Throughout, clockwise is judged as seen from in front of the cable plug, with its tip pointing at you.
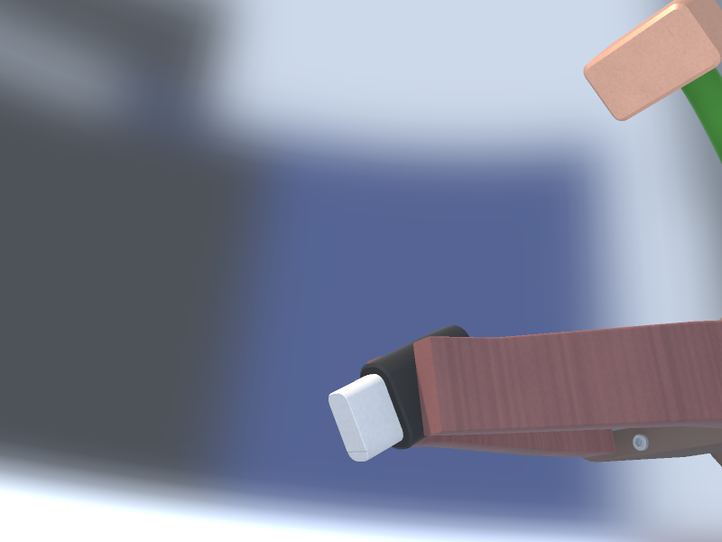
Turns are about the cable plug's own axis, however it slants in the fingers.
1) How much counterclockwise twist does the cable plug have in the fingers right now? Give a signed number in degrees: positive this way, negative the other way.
-7

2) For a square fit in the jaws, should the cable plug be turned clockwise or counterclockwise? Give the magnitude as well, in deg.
Counterclockwise, 7°
